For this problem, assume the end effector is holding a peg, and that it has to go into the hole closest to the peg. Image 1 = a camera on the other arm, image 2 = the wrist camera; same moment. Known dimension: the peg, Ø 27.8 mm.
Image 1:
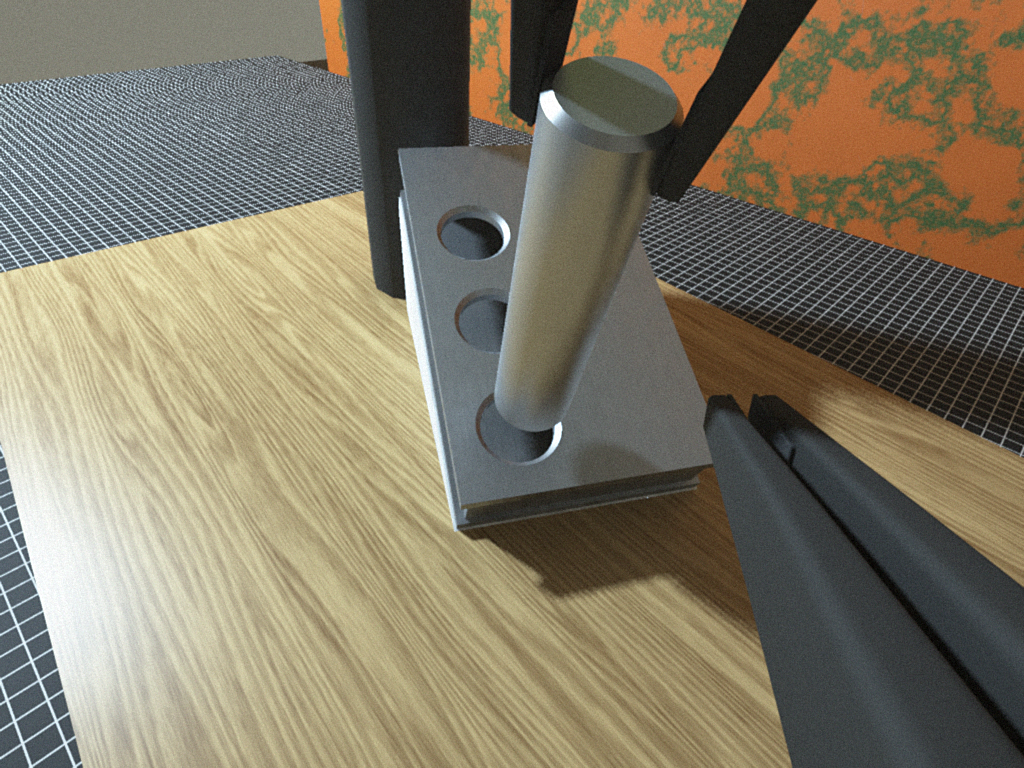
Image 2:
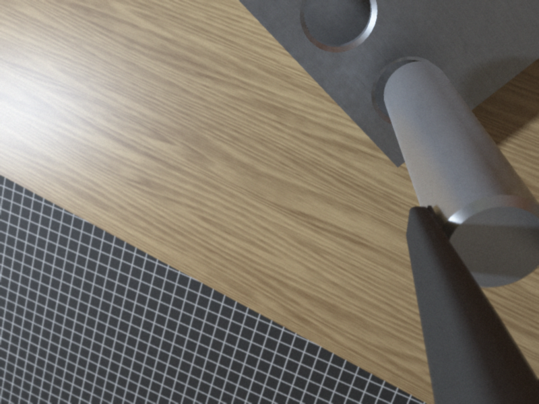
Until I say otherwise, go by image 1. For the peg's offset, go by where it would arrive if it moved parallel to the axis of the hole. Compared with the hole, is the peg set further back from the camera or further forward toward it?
Further back
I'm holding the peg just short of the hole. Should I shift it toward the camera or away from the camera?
I should shift it toward the camera.
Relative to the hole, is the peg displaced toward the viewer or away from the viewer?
Away from the viewer
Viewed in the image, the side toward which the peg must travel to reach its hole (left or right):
Left
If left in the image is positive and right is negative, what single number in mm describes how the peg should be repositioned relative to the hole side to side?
+1 mm
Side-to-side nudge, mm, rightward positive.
-1 mm
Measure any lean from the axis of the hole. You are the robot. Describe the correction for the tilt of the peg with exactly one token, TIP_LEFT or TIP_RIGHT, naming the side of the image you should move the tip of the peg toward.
TIP_LEFT
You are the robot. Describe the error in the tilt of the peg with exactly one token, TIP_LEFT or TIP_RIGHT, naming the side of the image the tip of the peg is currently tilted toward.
TIP_RIGHT
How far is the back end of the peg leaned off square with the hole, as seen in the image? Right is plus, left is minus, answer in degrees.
-2.3°
